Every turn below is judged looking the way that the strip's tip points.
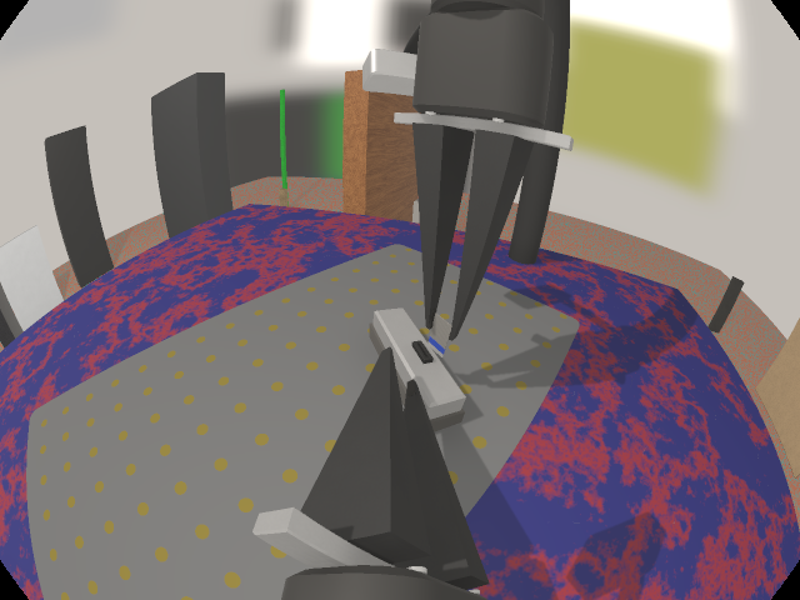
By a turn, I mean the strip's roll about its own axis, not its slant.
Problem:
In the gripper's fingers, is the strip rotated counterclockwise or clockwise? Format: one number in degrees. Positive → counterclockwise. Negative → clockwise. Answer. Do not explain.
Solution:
-9.9
